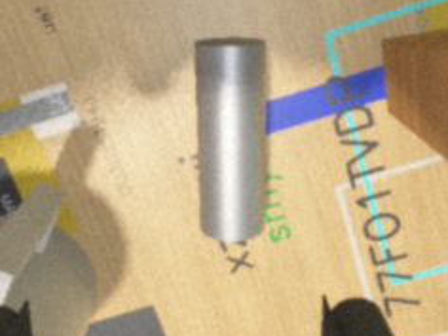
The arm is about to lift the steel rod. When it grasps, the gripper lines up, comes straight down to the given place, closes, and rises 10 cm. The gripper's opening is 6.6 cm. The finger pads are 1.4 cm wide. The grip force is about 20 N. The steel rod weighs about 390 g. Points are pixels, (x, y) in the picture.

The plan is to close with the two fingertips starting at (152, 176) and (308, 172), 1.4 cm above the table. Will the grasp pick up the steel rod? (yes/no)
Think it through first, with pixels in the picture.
Way in: clear.
The fingers overlap it by 1.4 cm from their tips.
Width at the pads: 2.7 cm
Once gripped, the pads press on it about 5° from head-on.
Weight: about 390 g
Center of mass: (231, 138), 1.6 cm horizontally from the middle of where it's gripped
The pads can hold that.
Answer: yes
